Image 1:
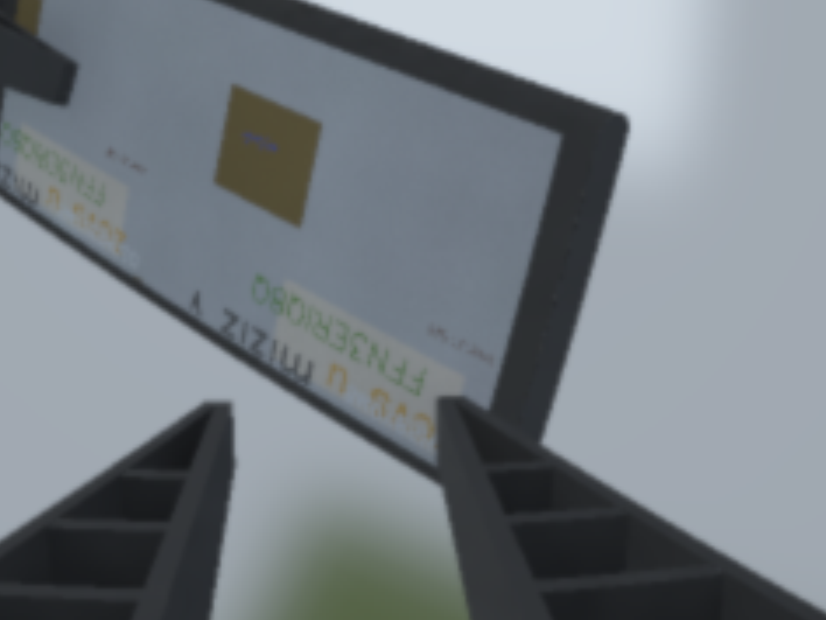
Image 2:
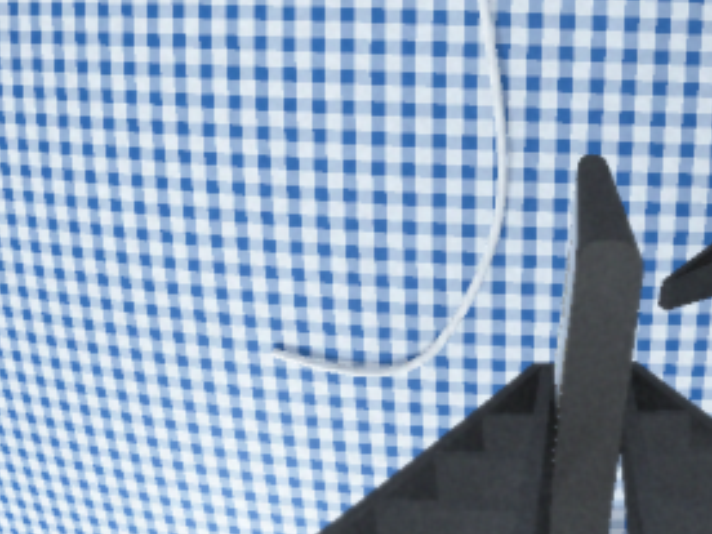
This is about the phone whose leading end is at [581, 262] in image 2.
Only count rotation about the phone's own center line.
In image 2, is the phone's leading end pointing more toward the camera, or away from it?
Away
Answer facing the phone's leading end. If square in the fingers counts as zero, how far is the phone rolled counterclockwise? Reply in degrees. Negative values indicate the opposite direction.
+8
